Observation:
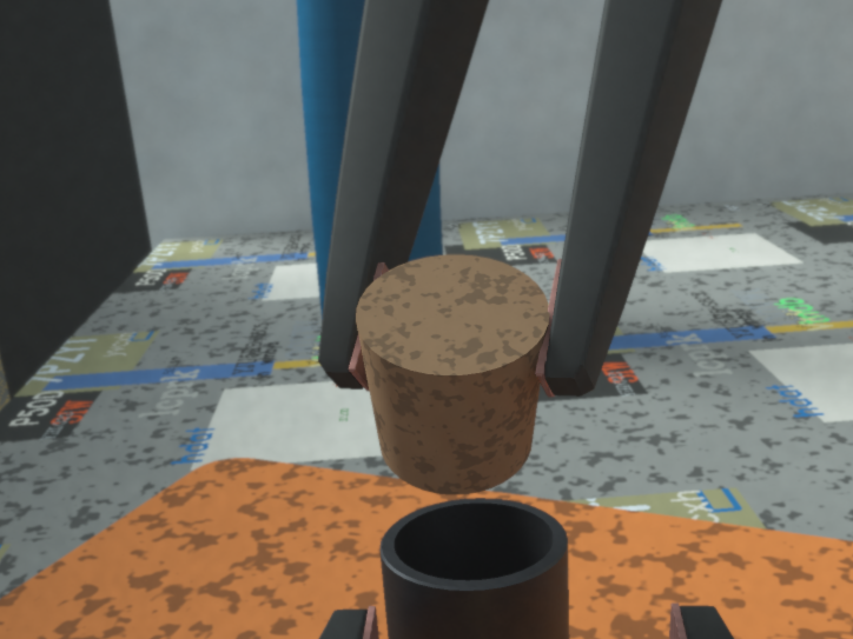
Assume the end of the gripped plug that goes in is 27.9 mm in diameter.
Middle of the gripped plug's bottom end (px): [455, 437]
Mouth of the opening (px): [473, 538]
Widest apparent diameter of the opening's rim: 159 px
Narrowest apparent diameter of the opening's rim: 76 px
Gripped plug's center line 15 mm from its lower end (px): [454, 372]
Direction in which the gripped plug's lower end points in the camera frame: [0.02, 0.71, 0.71]
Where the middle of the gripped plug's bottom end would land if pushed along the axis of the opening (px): [462, 540]
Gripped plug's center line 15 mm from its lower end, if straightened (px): [451, 354]
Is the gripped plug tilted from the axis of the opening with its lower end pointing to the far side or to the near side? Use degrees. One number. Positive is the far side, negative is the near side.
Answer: 22
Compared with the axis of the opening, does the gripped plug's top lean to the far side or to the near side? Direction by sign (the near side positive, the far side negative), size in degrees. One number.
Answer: 22
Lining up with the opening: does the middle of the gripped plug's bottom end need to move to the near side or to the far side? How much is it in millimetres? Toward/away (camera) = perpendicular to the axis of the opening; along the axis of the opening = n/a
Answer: 0.4 mm to the far side
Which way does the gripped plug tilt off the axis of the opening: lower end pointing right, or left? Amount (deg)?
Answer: 1° left
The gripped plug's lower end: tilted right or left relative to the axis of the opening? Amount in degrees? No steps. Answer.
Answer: 1° left
